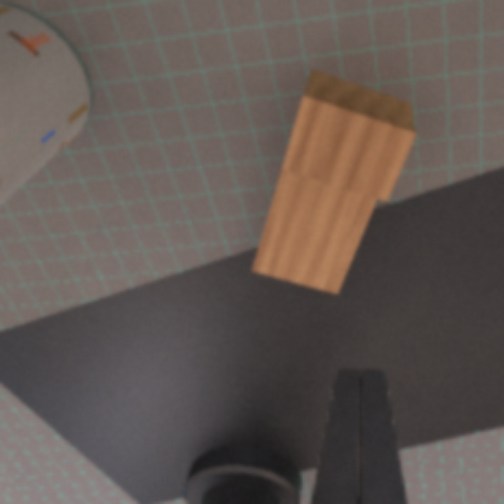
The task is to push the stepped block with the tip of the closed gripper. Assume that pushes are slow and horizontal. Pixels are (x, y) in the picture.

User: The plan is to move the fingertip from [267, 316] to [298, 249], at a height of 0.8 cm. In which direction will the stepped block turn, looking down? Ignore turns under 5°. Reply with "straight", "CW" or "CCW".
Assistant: straight
